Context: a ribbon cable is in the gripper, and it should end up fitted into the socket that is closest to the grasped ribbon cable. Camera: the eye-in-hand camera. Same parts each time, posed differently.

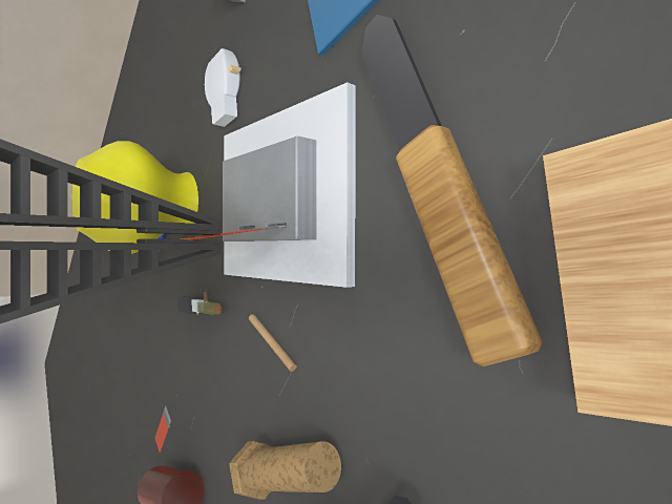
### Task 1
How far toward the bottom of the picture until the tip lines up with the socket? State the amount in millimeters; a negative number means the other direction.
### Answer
-0.4
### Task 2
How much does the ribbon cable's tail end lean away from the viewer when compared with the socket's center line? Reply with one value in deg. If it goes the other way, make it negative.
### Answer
-5
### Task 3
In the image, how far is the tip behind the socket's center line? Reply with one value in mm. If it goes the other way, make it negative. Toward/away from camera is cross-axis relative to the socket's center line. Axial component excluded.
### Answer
-4.0
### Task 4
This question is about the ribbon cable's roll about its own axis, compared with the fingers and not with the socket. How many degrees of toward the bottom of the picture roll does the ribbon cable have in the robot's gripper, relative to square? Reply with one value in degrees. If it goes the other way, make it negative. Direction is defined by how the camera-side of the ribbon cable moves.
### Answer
0
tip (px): (275, 226)
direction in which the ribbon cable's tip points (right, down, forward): [0.69, -0.15, 0.71]
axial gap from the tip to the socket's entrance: 2.9 mm

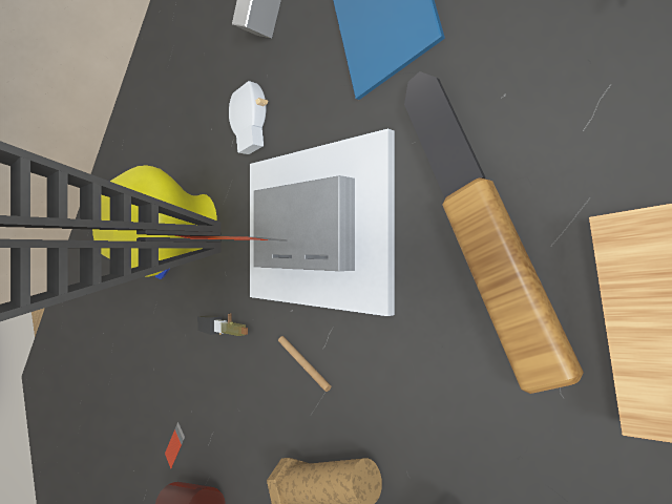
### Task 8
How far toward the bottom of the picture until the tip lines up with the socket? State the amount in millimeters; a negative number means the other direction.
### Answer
8.4
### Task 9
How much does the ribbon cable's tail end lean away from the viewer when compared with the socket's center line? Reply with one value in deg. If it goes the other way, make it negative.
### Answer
0
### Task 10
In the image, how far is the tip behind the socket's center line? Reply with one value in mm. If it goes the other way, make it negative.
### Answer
-0.9
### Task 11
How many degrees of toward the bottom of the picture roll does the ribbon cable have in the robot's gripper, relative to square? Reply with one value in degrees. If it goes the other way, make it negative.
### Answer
6
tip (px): (276, 239)
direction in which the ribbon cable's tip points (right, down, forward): [0.70, 0.00, 0.71]
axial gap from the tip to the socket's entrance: 24.8 mm

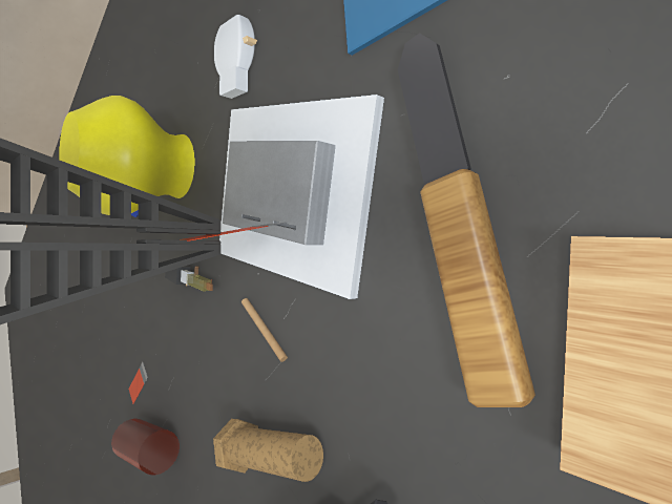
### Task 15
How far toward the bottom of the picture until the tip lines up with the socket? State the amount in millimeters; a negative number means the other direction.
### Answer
0.8
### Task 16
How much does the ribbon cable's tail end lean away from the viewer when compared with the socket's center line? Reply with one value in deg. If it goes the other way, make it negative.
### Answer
4
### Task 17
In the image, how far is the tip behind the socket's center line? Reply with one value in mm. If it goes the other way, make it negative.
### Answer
-3.0
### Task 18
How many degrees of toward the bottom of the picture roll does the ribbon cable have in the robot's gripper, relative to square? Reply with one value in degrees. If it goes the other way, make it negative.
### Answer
0
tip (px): (278, 223)
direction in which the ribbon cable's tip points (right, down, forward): [0.74, -0.19, 0.65]
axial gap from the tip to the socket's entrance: 5.8 mm

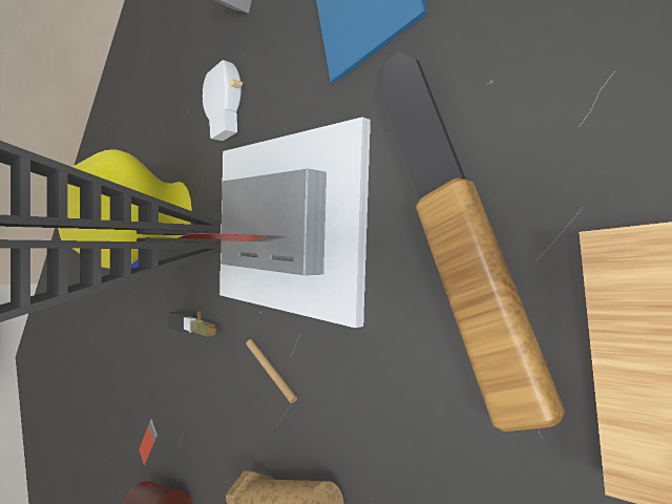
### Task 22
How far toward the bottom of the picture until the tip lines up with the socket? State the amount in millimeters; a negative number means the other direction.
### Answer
8.5
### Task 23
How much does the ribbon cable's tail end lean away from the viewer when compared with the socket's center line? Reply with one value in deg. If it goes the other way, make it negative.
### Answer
0
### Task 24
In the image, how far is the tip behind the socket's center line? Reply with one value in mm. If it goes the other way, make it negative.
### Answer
2.2
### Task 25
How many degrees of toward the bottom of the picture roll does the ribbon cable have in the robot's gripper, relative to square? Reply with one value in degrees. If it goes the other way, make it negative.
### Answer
-8
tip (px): (277, 238)
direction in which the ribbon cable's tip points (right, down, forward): [0.72, 0.00, 0.70]
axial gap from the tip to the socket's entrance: 0.9 mm

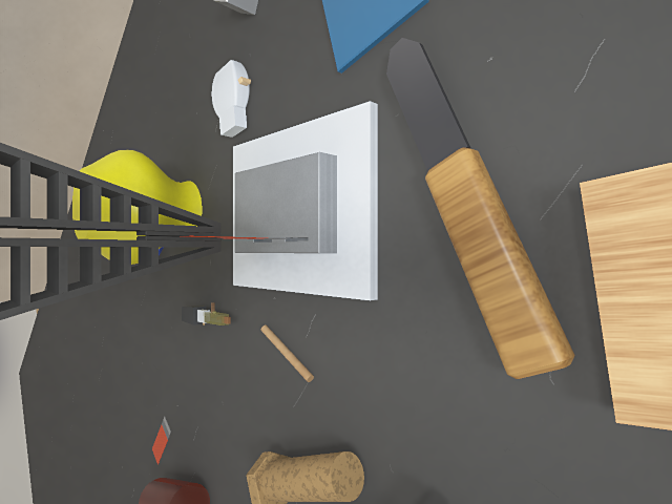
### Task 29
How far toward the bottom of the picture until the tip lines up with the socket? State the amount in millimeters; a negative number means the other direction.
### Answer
0.0
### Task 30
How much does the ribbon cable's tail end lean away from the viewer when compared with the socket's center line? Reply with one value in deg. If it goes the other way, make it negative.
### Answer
0
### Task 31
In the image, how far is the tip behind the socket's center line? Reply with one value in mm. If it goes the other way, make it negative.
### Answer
0.0
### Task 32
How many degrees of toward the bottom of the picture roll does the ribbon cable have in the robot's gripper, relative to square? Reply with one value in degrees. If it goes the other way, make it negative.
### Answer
0
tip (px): (276, 238)
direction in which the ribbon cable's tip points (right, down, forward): [0.71, 0.00, 0.70]
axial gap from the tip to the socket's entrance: 11.0 mm

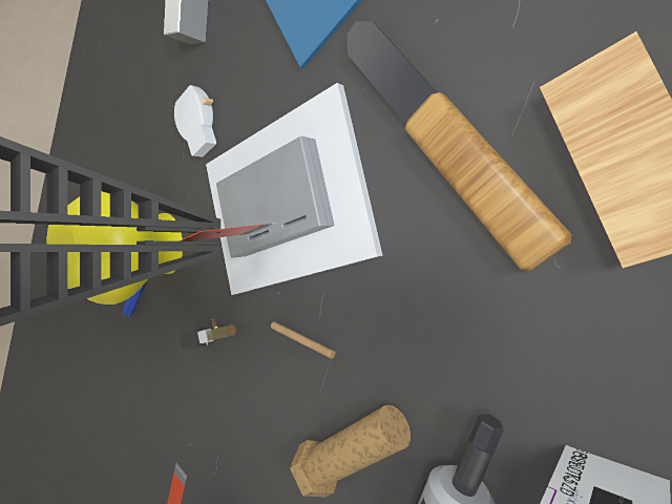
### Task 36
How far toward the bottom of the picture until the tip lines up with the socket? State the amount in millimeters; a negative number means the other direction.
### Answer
-2.8
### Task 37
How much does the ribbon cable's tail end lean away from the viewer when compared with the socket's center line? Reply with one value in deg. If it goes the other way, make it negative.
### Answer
-7
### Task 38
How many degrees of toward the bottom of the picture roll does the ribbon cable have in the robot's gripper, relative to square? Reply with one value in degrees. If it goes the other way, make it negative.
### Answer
-16
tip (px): (265, 228)
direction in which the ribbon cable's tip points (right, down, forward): [0.51, -0.12, 0.85]
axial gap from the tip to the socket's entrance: 18.8 mm

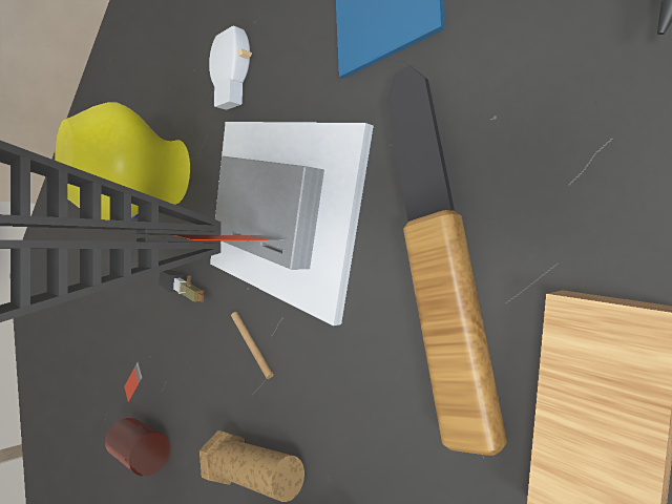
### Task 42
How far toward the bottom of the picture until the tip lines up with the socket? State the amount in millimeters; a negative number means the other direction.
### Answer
4.4
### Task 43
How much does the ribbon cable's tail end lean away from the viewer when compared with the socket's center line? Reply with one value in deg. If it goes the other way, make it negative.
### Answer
0
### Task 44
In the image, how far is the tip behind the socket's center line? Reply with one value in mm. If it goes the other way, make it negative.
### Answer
-5.1
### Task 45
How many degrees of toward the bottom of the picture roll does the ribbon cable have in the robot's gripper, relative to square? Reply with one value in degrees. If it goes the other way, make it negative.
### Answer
8
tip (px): (276, 237)
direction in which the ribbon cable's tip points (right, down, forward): [0.71, -0.01, 0.70]
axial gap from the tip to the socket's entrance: 0.7 mm

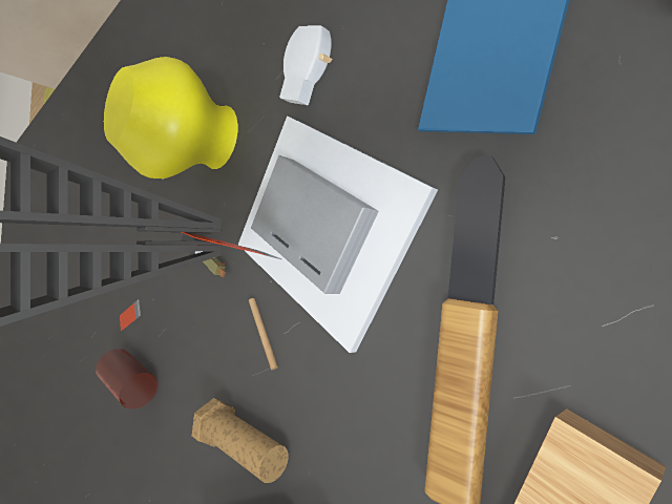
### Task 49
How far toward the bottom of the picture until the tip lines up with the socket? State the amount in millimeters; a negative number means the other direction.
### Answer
3.1
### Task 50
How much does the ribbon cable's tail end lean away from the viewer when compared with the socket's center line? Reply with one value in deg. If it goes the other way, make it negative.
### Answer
-3
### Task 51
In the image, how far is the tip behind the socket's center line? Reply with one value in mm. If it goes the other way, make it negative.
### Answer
2.1
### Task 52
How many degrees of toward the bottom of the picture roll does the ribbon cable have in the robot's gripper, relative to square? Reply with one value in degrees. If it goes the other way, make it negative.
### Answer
14
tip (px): (271, 255)
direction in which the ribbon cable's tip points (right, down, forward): [0.62, 0.20, 0.76]
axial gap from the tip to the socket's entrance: 22.1 mm
